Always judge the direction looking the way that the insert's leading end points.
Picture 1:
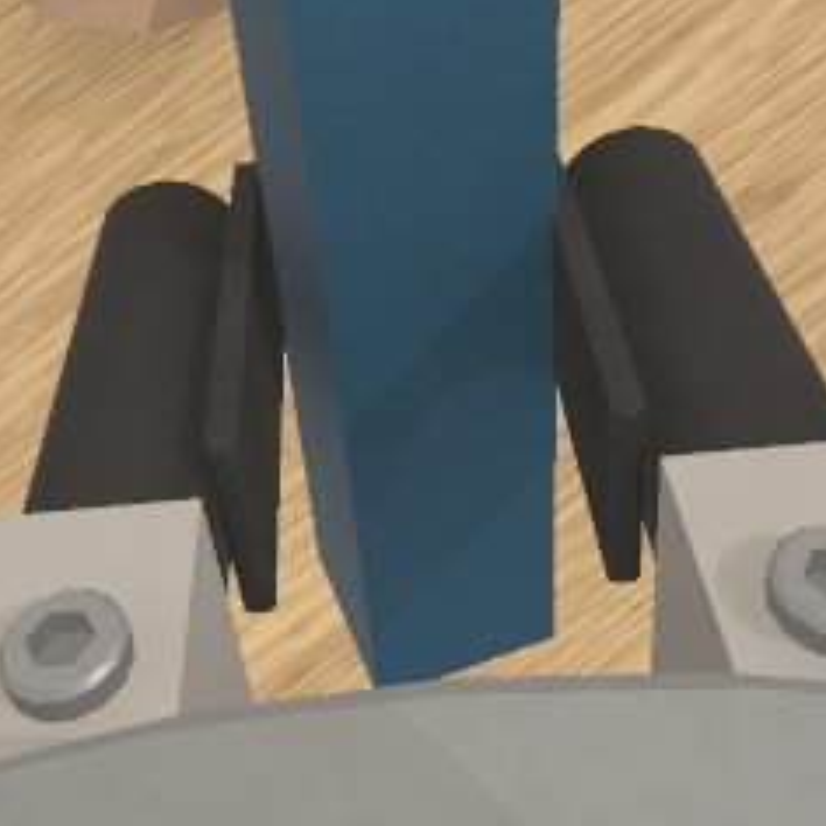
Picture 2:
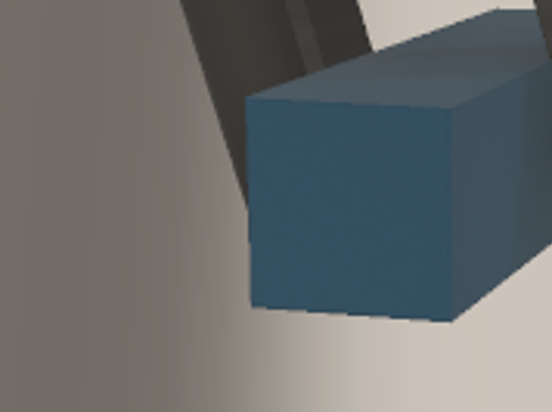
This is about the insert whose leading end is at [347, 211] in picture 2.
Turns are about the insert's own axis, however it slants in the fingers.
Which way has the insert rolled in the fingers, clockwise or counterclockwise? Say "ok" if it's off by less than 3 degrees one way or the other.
counterclockwise

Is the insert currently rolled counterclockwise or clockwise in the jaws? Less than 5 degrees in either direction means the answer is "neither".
counterclockwise
